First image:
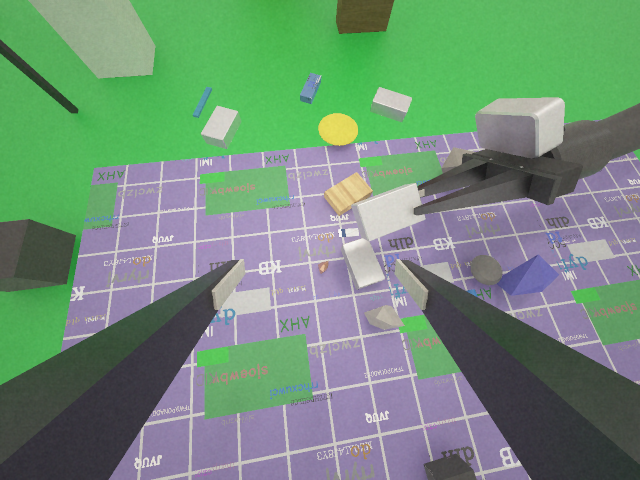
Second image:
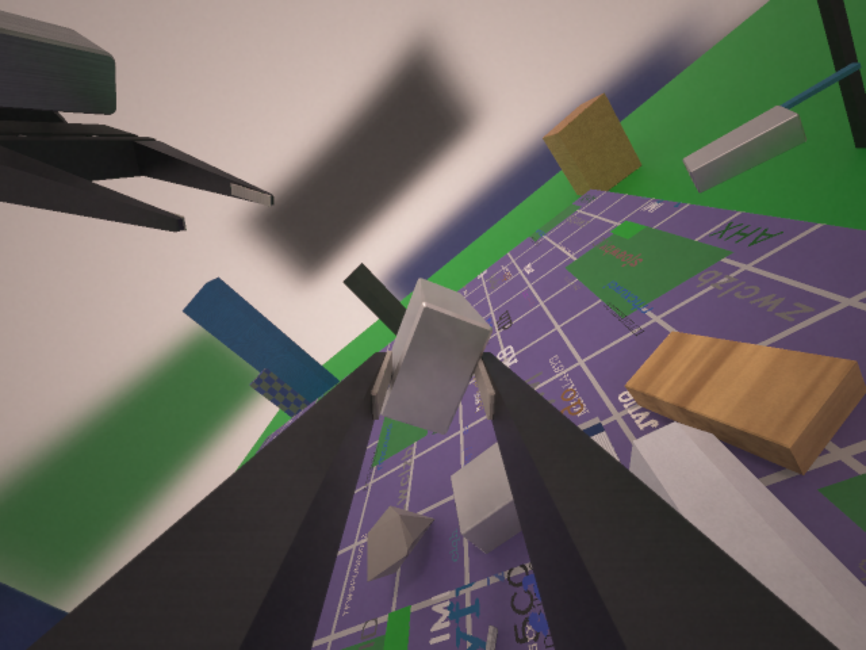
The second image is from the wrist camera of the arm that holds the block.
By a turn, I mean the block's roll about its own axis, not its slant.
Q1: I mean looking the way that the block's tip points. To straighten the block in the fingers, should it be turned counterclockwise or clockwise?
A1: Counterclockwise

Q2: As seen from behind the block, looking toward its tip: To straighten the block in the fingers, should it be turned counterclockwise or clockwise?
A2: Counterclockwise
